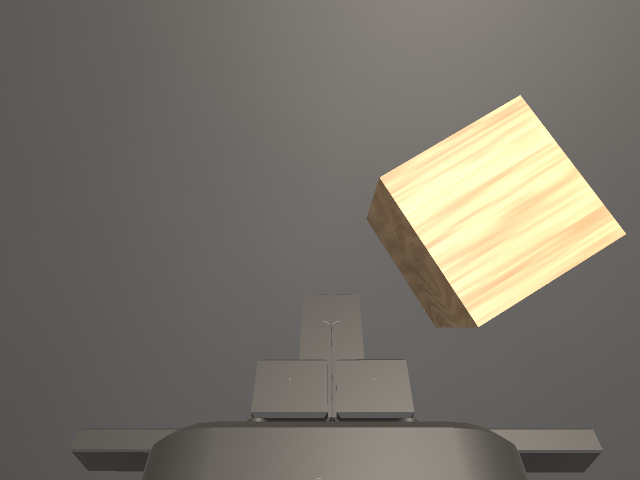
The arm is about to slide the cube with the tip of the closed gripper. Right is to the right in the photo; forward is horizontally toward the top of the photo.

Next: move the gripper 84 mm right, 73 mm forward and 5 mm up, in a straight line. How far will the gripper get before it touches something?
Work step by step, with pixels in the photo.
Path of the gripper's tip: (331, 310) to (570, 99)
Height above the table: 35 mm to 41 mm
After 25 mm, a finger hits the cube at (416, 243).
Answer: About 25 mm
